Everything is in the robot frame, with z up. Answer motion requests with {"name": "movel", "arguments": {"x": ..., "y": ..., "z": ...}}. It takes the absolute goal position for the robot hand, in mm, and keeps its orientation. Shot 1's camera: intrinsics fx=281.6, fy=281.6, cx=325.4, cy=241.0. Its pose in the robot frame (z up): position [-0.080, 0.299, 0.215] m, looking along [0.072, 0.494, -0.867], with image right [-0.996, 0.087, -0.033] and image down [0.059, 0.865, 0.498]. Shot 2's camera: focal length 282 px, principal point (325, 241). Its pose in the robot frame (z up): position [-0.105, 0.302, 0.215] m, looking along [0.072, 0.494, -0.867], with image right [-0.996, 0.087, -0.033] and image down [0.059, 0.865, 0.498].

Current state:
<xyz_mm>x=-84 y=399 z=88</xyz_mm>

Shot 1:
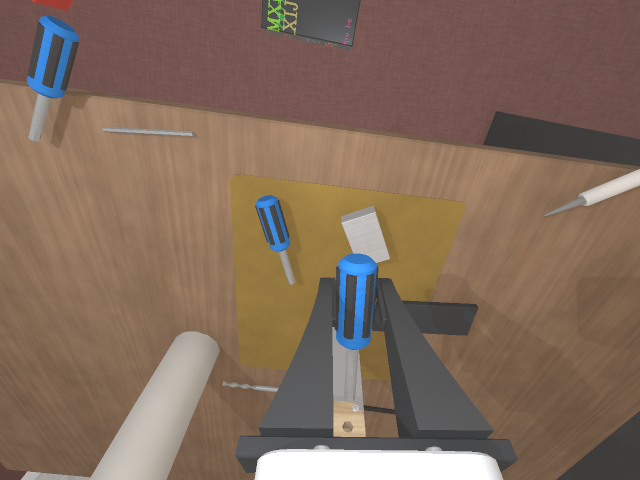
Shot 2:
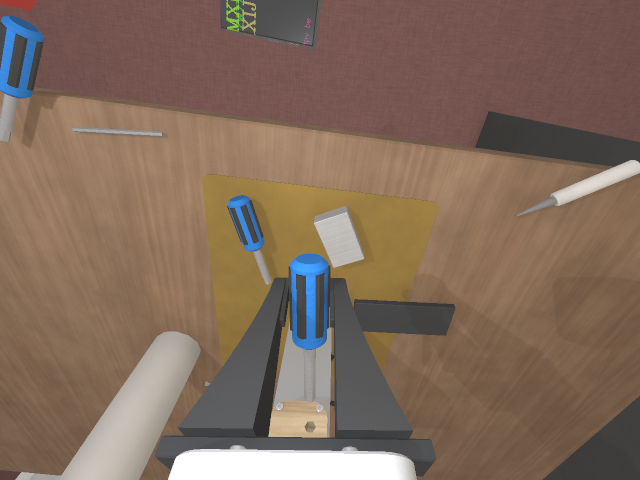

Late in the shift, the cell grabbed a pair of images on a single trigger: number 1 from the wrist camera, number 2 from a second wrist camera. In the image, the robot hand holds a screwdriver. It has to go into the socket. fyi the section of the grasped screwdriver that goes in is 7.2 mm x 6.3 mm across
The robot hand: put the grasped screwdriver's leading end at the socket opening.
{"name": "movel", "arguments": {"x": -82, "y": 425, "z": 92}}
